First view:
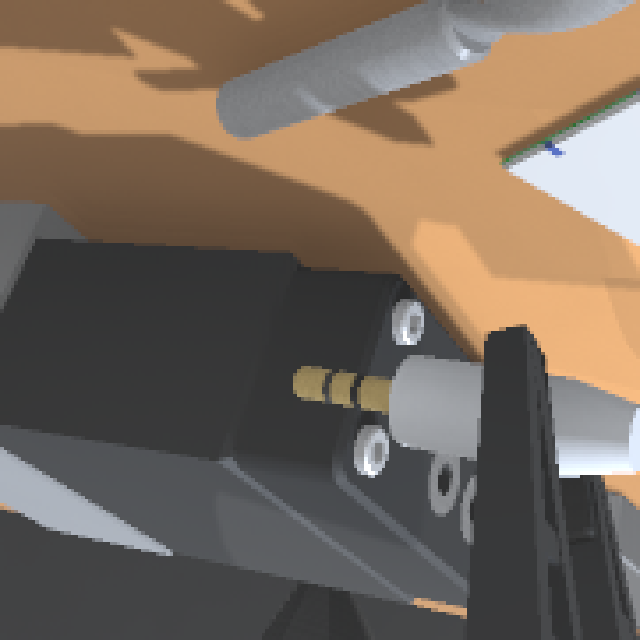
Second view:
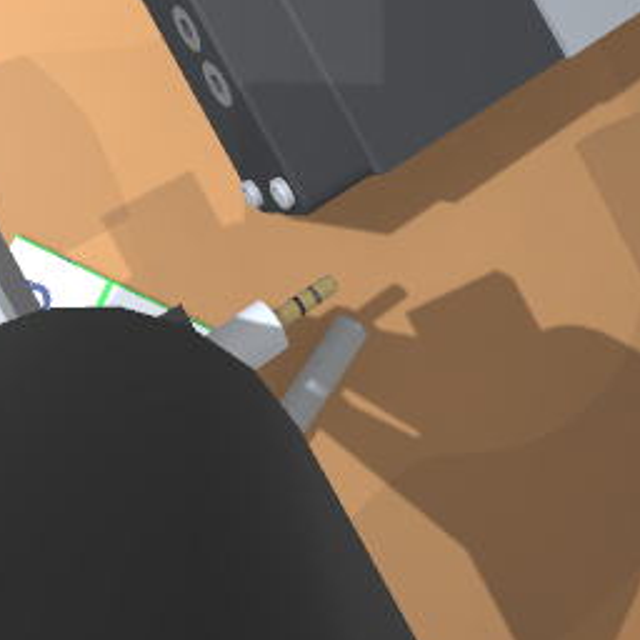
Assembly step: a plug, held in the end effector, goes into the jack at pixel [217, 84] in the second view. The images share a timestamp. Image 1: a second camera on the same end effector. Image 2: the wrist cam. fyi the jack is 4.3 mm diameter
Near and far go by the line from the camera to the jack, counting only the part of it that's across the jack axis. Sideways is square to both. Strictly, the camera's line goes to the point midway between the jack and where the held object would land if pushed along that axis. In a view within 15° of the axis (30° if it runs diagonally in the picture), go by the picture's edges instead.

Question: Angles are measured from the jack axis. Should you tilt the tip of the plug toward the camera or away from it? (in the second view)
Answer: toward
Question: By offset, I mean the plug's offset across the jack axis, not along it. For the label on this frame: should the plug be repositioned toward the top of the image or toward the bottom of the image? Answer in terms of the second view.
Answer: Top
